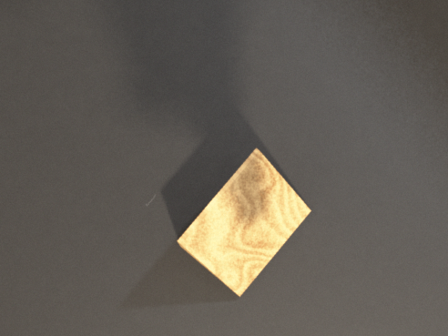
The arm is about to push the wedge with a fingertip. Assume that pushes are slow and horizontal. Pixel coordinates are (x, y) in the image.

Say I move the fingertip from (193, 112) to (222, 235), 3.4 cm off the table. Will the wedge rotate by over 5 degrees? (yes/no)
yes
